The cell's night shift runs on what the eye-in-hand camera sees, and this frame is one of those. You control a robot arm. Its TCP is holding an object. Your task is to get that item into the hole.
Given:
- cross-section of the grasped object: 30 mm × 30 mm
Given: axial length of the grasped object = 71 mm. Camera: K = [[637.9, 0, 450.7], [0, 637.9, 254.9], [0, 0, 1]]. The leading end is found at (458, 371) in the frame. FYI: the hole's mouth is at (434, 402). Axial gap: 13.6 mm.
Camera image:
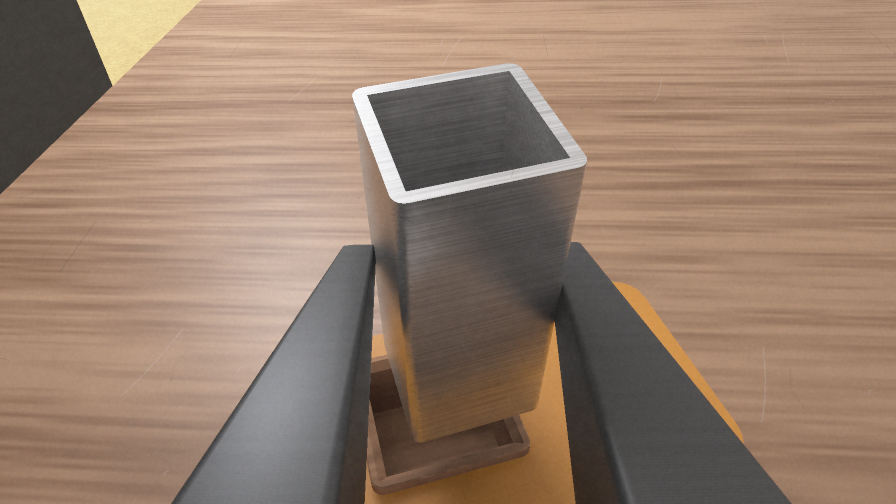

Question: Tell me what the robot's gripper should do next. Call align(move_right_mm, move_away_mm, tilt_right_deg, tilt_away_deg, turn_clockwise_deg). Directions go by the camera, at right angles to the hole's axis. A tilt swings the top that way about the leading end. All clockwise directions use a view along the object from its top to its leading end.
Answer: align(-6.4, 1.5, -2, 6, 2)

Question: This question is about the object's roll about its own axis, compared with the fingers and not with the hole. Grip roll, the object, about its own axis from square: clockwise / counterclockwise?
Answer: Counterclockwise

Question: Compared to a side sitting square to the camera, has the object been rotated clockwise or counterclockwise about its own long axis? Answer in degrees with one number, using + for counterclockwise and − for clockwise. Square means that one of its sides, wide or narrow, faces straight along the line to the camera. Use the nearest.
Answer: 19

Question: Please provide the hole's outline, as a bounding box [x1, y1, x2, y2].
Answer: [363, 343, 513, 472]

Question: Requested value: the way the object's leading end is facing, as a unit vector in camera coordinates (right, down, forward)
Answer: [0.00, 0.68, 0.73]

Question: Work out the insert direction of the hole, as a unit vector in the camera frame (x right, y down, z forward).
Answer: [0.04, 0.75, 0.66]

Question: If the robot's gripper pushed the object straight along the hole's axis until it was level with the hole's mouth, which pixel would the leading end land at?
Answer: (460, 405)

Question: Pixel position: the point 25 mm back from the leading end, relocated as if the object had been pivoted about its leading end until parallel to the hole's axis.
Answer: (454, 296)
